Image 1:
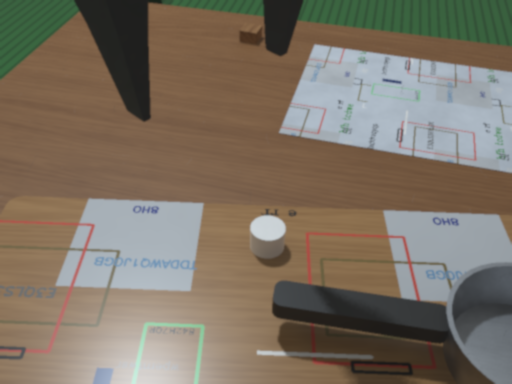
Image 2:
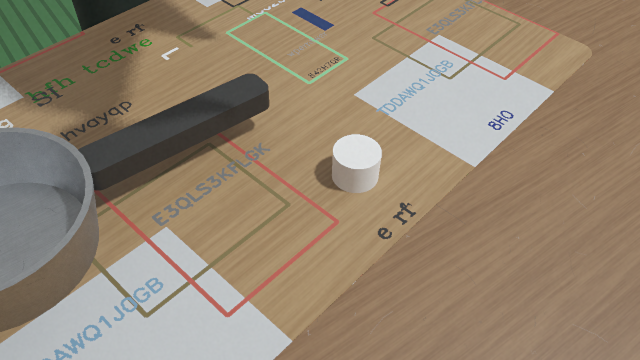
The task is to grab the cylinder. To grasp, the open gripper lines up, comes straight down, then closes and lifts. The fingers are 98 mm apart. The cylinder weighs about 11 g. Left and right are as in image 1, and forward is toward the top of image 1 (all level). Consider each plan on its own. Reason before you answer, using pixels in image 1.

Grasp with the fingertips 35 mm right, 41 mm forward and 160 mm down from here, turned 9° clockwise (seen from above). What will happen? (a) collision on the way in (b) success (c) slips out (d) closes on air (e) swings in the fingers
Open fingertips: (214, 260) and (310, 209)
Their height above the table: 13 mm
Way in: clear.
The fingers overlap it by 8 mm from their tips.
Width at the pads: 27 mm
Once gripped, the pads press on it head-on.
Weight: about 11 g
Center of mass: (267, 236), 2 mm horizontally from the middle of where it's gripped
The pads can hold that.
Answer: b

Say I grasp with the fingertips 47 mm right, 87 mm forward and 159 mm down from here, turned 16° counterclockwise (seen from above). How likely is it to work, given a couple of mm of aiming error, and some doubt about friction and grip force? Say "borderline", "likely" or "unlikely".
Open fingertips: (251, 229) and (301, 164)
Their height above the table: 14 mm
Way in: a finger hits the cylinder at (251, 224).
Answer: unlikely

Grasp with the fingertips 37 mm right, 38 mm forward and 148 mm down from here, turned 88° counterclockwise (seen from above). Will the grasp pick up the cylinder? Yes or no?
Open fingertips: (227, 194) and (315, 259)
Their height above the table: 25 mm
Way in: clear.
Between the pads: nothing. They close 5 mm short of it.
Answer: No
